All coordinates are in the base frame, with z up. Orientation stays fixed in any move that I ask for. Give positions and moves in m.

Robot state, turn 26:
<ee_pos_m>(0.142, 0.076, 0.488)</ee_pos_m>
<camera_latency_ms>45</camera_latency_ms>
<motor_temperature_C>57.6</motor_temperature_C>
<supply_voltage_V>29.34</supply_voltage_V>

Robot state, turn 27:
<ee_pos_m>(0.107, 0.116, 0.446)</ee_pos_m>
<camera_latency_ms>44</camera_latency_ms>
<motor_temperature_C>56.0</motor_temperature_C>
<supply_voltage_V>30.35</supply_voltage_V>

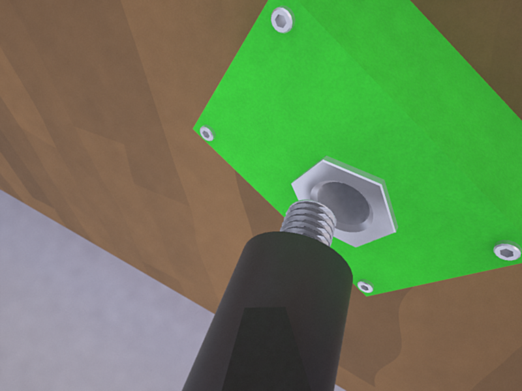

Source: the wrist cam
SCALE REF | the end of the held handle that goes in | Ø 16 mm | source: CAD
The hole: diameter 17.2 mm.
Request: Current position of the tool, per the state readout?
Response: (0.107, 0.116, 0.446)
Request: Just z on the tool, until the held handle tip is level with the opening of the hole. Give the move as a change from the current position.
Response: (0.000, 0.000, -0.004)
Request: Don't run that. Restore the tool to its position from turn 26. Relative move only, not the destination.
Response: (0.035, -0.040, 0.042)
